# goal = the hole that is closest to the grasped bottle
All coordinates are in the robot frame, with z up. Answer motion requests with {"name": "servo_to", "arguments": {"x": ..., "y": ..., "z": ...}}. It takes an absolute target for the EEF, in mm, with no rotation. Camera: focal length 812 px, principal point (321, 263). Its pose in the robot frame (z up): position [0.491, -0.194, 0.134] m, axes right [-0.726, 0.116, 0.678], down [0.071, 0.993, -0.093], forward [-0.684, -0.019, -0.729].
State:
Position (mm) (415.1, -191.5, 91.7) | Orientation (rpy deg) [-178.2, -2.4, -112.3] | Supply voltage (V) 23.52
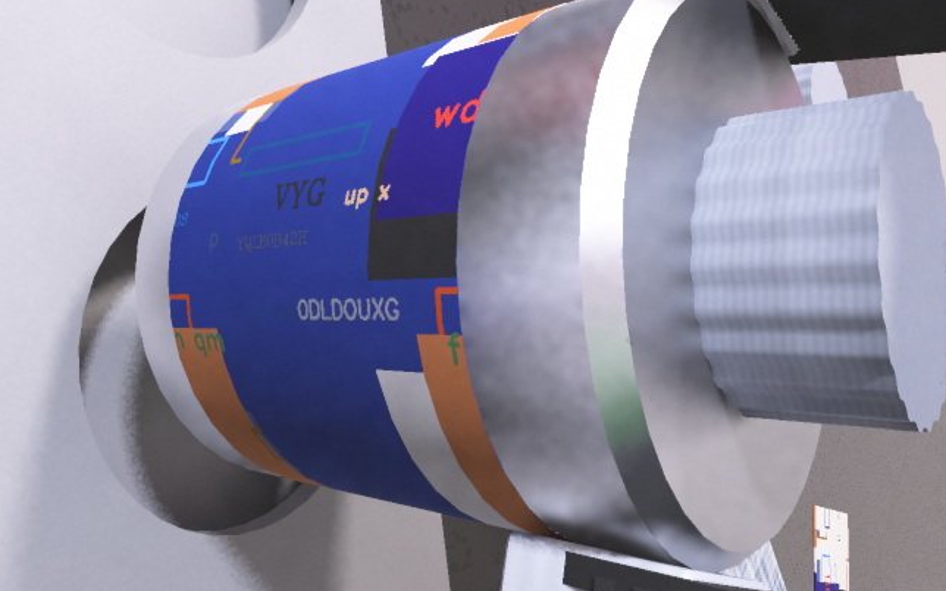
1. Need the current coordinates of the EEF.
(415.1, -191.5, 91.7)

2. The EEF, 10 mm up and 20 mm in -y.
{"name": "servo_to", "arguments": {"x": 415.1, "y": -211.5, "z": 101.7}}

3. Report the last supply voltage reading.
23.52 V

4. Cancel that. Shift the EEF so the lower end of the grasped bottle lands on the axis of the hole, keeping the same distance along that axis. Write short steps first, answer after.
Now at (415.1, -191.5, 91.7)
Move by (0.2, 9.6, 0.0)
x: 415.1 + 0.2 = 415.3
y: -191.5 + 9.6 = -181.9
z: 91.7 + 0.0 = 91.7
So: {"name": "servo_to", "arguments": {"x": 415.3, "y": -181.9, "z": 91.7}}
